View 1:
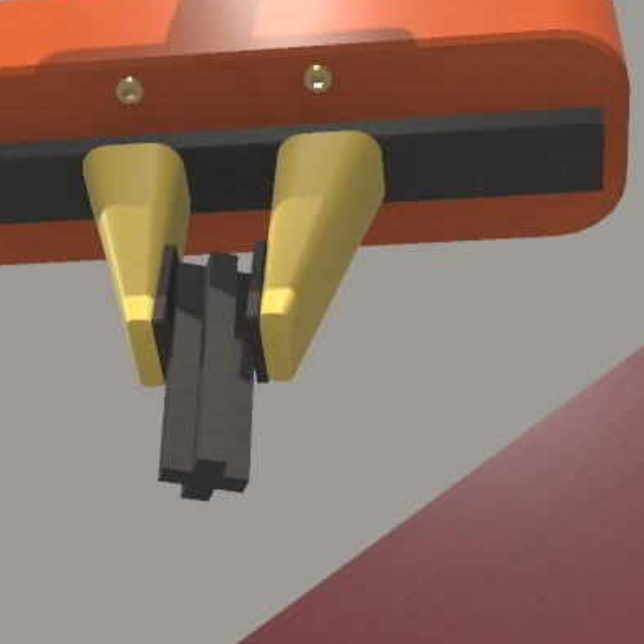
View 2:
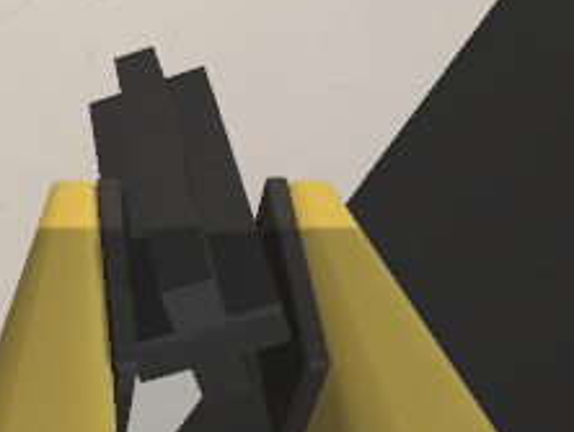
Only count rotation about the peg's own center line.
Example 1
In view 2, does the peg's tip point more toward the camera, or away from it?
away

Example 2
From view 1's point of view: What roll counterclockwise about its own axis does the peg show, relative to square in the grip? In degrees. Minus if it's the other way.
-21

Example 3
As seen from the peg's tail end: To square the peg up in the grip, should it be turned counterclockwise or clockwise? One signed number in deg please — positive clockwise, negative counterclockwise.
21

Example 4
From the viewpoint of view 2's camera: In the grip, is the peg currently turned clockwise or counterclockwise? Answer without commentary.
counterclockwise

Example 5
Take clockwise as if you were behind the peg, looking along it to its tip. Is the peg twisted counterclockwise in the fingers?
yes
